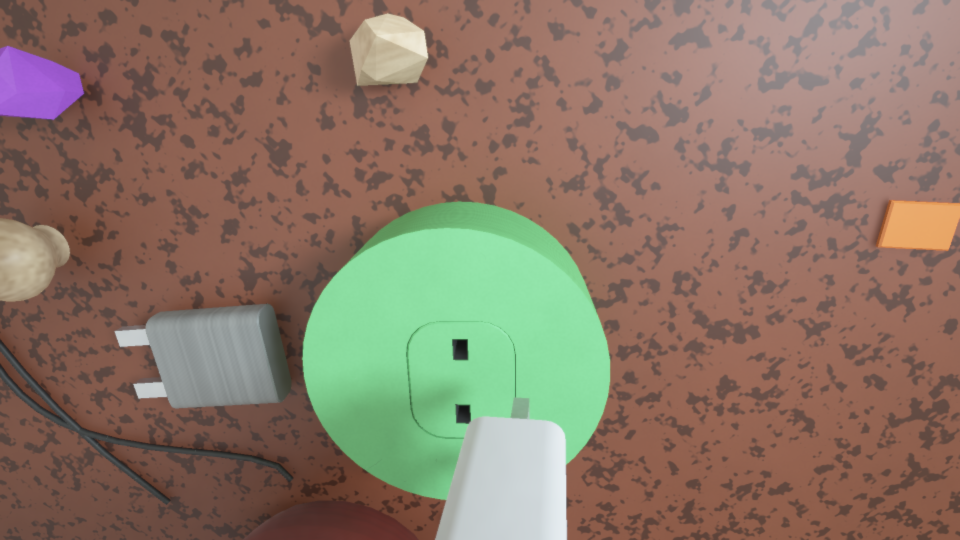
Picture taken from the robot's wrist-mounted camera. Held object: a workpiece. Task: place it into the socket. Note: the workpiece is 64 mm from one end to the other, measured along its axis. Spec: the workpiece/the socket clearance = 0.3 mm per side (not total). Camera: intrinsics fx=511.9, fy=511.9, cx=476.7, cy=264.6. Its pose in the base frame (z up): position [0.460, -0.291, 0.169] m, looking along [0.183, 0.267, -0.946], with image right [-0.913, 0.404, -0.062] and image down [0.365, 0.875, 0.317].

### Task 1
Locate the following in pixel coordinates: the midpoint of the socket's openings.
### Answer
[461, 382]
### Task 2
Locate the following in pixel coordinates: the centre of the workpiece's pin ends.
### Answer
[521, 443]
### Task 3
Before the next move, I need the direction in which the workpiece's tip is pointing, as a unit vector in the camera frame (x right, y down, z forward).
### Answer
[0.15, -0.31, 0.94]
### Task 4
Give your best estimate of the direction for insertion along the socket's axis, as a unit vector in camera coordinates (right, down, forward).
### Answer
[0.06, -0.32, 0.95]
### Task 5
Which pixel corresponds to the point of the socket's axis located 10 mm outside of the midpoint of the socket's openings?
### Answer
[458, 401]
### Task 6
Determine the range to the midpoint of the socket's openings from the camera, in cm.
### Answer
15.7 cm
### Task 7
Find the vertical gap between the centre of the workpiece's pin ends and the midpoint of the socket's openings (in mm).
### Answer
21.7
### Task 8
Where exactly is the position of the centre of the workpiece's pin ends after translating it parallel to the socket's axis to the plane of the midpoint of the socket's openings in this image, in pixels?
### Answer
[520, 397]
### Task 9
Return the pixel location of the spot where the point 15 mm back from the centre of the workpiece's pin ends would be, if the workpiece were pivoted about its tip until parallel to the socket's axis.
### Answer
[523, 485]
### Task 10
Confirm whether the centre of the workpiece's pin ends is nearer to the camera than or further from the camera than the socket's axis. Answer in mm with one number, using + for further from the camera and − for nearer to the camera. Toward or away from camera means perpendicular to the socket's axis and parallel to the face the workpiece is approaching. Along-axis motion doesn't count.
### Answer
+3.4
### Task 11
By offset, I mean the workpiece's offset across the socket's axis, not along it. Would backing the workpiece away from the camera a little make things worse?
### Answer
Yes
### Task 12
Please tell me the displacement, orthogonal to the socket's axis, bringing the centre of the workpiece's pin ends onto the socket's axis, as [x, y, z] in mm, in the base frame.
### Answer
[14.4, -11.1, 0.0]
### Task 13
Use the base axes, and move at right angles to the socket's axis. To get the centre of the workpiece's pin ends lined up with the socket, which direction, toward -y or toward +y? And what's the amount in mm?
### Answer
11.1 mm -y
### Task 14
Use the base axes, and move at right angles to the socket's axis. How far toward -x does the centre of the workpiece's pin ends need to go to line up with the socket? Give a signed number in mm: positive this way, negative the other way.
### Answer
-14.4
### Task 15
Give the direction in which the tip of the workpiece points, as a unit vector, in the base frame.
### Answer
[-0.08, 0.04, -1.00]
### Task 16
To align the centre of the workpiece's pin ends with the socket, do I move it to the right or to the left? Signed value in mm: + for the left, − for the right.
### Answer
+17.8
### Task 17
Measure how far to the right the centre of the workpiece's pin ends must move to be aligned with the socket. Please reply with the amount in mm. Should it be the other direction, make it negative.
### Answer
-17.8
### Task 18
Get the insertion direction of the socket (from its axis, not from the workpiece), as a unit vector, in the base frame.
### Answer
[0.00, 0.00, -1.00]
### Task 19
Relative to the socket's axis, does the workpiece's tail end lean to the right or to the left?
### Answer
left
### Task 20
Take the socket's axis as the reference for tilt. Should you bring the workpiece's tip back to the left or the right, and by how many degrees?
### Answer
The left, 5.3°
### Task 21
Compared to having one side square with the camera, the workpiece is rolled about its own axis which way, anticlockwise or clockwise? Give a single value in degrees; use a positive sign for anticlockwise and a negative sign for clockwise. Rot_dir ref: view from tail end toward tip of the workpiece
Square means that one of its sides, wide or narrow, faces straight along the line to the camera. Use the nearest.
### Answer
+5.5
